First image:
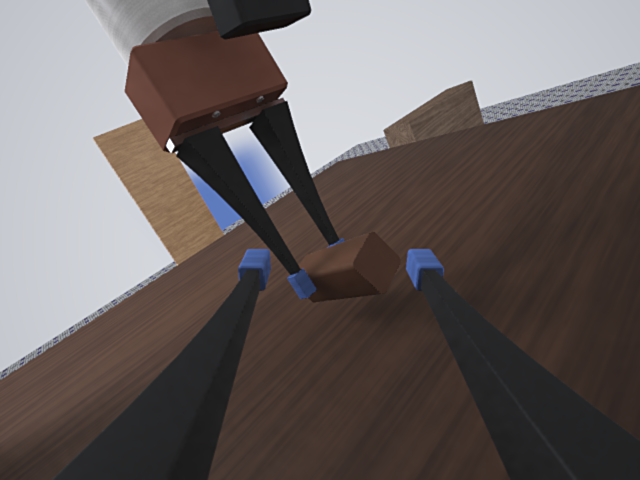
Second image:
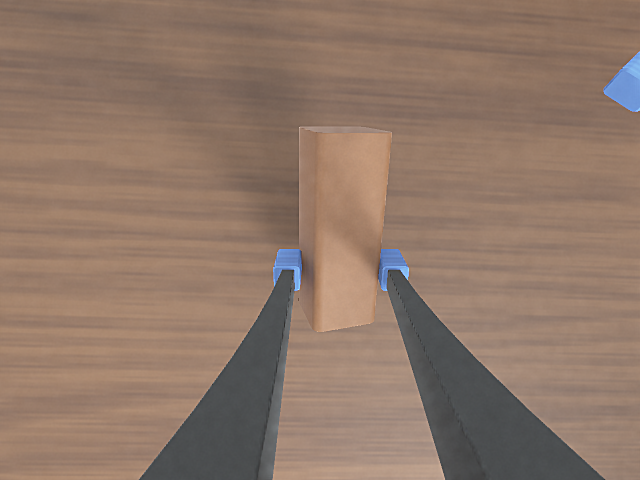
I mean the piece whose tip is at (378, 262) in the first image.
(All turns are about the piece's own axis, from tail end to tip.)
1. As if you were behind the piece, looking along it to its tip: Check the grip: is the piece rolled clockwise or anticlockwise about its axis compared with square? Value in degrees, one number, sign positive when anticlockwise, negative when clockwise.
-18
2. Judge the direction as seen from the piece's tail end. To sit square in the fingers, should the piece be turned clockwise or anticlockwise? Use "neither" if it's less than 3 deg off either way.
Anticlockwise
